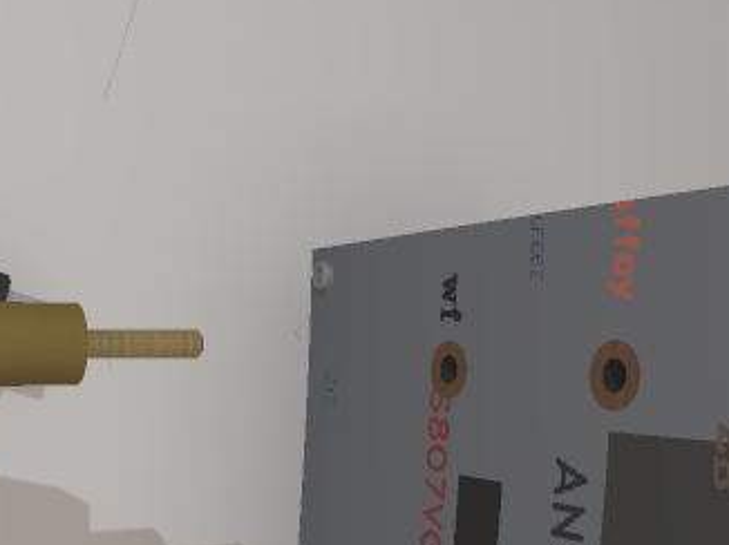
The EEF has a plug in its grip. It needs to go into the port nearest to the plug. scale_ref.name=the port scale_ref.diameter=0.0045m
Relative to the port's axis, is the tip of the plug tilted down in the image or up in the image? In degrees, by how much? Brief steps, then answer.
Tip at [199, 343]
20 mm back along its center line: [61, 343]
If it were straight, that would be at [61, 337]
The difference has a component of 6.8 px down in the image
At about 7.58 px/mm, that's 6.8 / 7.58 = 0.9 mm
Its tail end leans asin(0.9 / 20) = 3° that way, so its tip points up in the image
=> up, 3°
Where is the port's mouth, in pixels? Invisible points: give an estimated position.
[448, 369]
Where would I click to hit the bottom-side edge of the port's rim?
[448, 384]
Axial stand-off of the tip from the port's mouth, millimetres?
43.5 mm
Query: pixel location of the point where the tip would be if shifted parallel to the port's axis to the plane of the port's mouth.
[446, 356]
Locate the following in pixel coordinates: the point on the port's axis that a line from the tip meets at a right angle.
[201, 359]
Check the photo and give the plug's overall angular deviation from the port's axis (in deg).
3°
